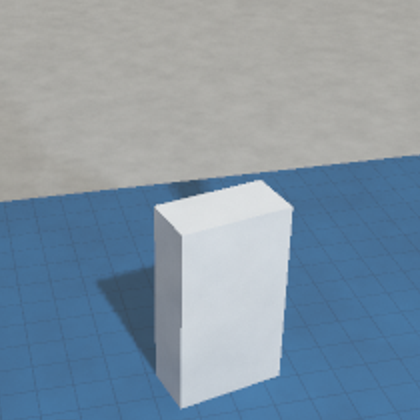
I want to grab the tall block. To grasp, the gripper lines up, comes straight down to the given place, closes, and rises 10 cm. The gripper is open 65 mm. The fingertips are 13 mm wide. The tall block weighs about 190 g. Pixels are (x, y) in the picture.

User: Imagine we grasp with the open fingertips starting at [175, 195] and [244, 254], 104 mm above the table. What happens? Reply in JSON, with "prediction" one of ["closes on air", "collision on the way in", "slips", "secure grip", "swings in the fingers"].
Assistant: {"prediction": "secure grip"}
